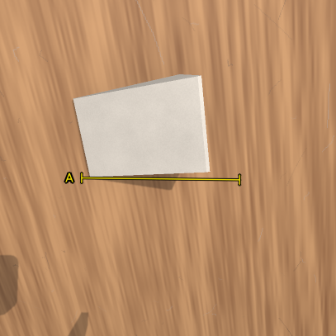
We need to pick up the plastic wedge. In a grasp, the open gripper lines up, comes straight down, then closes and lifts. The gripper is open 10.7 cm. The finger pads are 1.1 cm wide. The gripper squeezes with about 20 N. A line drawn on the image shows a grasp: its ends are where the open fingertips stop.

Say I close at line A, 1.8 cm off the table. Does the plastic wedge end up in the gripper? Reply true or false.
false
